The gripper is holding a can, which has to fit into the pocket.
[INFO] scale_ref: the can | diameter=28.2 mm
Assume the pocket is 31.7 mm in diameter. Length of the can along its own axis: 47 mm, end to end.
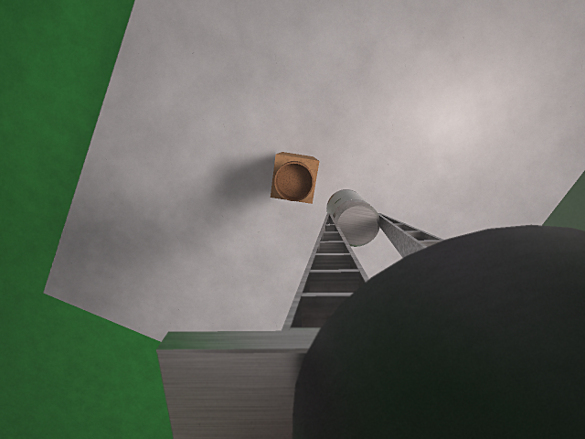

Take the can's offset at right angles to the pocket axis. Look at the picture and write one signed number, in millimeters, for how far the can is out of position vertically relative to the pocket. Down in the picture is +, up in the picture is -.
+14.4 mm

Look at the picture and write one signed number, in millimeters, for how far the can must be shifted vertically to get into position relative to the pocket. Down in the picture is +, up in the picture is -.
-14.4 mm

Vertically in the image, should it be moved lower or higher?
Higher

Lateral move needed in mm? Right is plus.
-38.8 mm

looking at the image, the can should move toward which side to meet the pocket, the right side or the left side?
the left side

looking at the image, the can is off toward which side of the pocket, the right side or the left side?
the right side
